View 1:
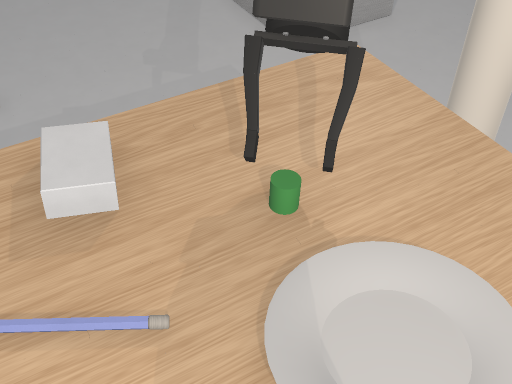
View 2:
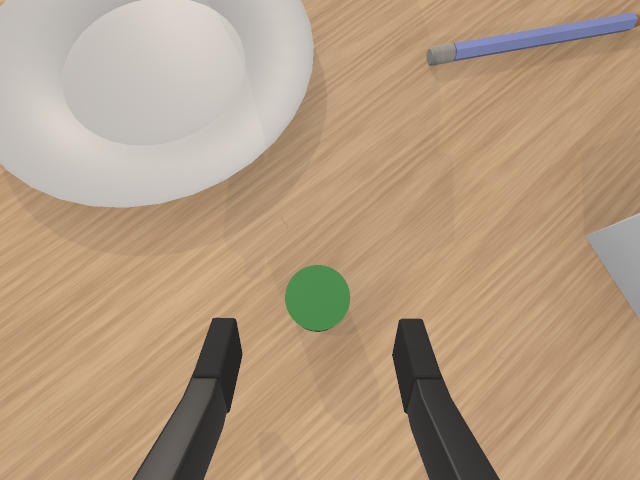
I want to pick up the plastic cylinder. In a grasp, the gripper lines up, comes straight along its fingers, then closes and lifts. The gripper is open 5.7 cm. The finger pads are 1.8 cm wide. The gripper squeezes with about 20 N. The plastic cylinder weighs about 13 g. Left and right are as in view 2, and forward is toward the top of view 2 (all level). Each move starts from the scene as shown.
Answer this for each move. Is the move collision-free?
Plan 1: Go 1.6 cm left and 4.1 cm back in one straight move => Yes
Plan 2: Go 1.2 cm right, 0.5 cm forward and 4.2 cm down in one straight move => No
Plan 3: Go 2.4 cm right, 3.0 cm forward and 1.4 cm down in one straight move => No
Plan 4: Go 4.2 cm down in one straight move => No
